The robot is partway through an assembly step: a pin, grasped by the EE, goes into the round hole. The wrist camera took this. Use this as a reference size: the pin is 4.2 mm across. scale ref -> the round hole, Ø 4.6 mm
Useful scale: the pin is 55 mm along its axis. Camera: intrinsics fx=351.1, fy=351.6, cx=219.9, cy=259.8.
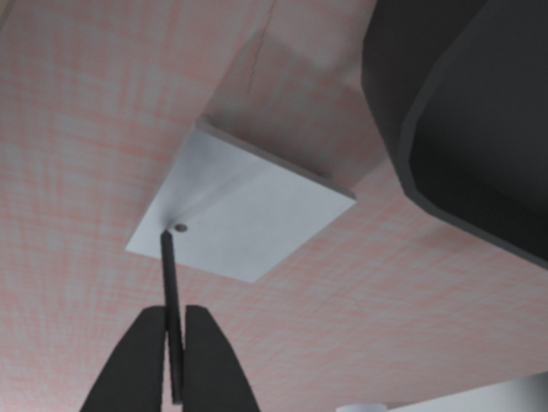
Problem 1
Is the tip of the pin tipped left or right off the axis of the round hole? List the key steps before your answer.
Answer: Tip at (165,230)
50 mm back along its center line: (178,383)
If it were straight, that would be at (154,386)
The difference has a component of 24.6 px right
At about 3.97 px/mm, that's 24.6 / 3.97 = 6.2 mm
Its rear end leans asin(6.2 / 50) = 7° that way, so its tip points left
Answer: Left
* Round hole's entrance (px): (181,228)
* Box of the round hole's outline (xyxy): [174, 223, 187, 232]
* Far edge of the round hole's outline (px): (180,232)
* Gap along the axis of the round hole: 0.2 mm
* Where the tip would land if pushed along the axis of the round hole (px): (165,229)
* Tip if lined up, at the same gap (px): (181,228)
